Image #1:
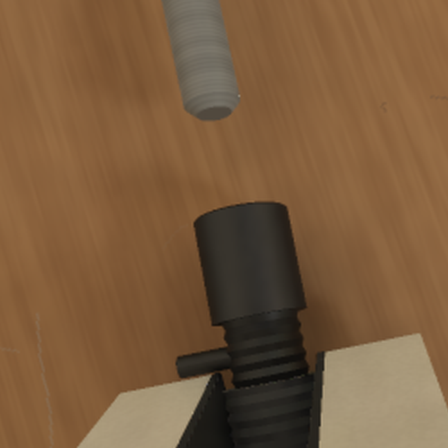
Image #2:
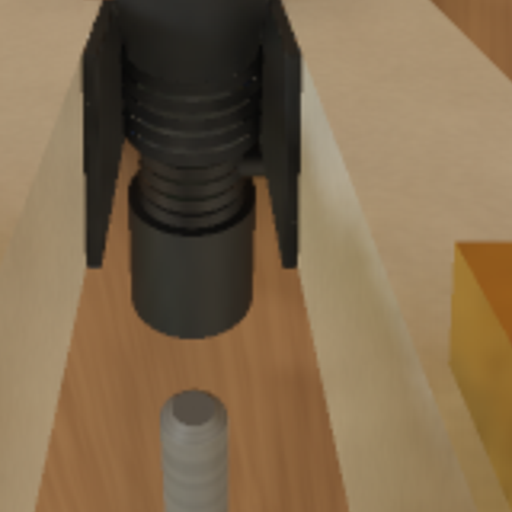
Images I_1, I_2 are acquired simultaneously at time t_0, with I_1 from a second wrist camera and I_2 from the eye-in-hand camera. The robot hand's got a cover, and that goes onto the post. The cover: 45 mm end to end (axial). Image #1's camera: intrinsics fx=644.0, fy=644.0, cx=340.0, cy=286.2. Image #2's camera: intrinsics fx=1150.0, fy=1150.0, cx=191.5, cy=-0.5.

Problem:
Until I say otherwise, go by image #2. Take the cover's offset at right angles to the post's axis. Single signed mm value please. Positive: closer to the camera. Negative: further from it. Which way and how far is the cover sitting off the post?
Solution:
-4.4
